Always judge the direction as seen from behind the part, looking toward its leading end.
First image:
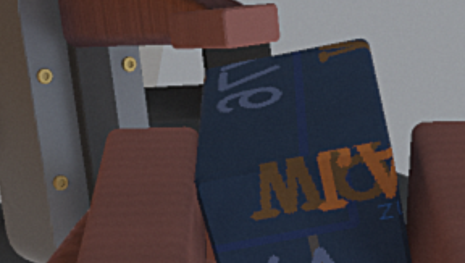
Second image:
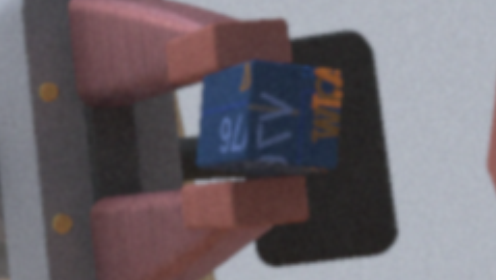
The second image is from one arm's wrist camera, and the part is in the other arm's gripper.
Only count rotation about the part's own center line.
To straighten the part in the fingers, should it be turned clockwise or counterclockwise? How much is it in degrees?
clockwise, 11°
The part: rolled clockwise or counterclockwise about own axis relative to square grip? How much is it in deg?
counterclockwise, 11°
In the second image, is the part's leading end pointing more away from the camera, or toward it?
toward
